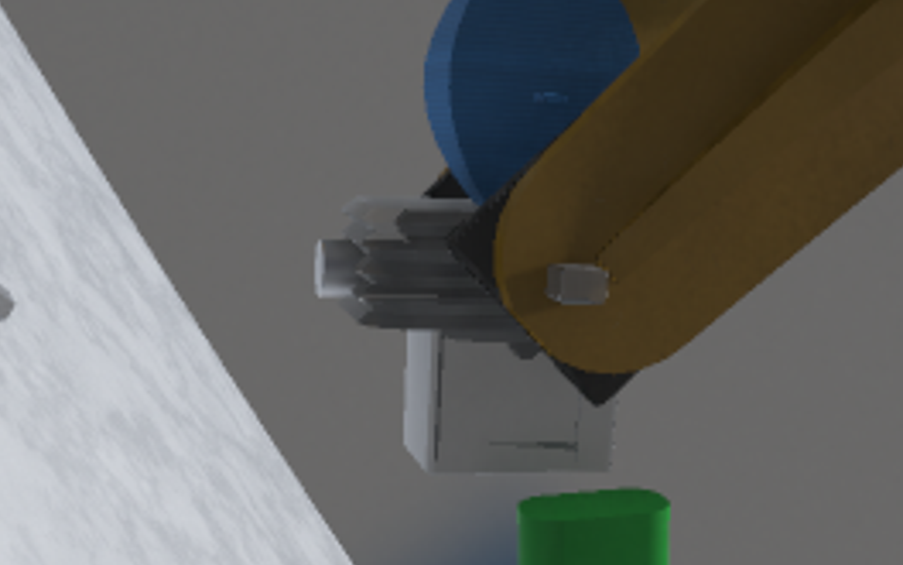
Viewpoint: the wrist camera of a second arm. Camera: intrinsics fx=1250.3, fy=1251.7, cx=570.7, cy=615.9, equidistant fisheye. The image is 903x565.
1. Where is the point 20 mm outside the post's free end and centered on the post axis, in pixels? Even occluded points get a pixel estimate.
(595, 278)

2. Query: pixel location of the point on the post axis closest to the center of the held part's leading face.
(594, 495)

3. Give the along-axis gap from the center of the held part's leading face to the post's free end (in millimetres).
0.8 mm

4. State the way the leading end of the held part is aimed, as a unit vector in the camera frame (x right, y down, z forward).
[-0.08, 0.92, 0.38]

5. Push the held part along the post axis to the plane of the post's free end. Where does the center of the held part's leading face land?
(505, 466)

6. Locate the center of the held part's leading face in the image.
(505, 458)

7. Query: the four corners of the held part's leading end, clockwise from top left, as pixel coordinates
(401, 444), (573, 441), (613, 473), (427, 477)

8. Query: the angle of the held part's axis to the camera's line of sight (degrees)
75 deg

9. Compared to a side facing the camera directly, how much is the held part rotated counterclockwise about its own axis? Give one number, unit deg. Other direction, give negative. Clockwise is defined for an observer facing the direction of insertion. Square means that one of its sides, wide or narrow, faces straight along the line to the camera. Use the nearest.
+17

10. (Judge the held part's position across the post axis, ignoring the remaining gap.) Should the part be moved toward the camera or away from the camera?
toward the camera

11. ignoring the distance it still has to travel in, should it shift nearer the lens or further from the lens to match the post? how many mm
nearer the lens, 11.9 mm
